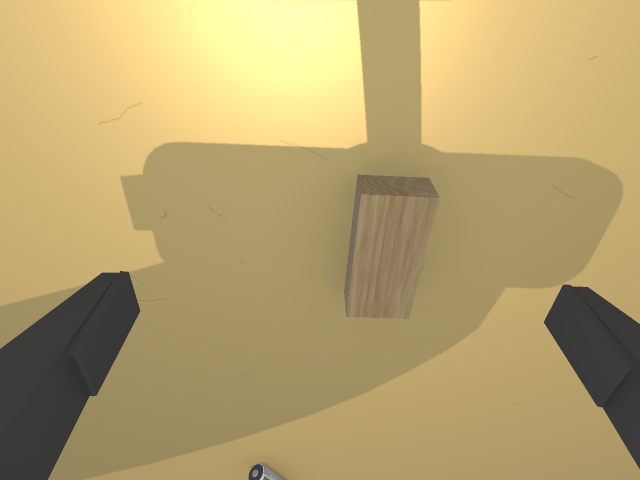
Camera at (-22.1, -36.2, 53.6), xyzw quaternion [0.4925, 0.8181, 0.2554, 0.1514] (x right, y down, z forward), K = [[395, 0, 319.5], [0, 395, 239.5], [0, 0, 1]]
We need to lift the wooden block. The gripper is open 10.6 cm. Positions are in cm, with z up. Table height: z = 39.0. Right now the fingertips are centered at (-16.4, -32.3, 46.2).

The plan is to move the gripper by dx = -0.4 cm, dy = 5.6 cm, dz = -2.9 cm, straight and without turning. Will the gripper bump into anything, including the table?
No

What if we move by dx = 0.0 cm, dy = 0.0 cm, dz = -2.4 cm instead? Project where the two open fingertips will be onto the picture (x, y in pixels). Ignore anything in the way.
(166, 236) and (513, 247)

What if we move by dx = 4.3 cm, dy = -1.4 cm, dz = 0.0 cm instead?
(51, 370) and (409, 378)

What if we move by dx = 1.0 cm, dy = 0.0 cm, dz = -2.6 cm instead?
(159, 255) and (489, 266)

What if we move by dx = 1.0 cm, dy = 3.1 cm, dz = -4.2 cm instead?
(256, 260) and (537, 269)

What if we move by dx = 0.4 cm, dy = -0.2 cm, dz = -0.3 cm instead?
(129, 292) and (529, 303)

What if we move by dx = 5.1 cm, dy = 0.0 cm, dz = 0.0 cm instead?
(97, 398) and (431, 405)
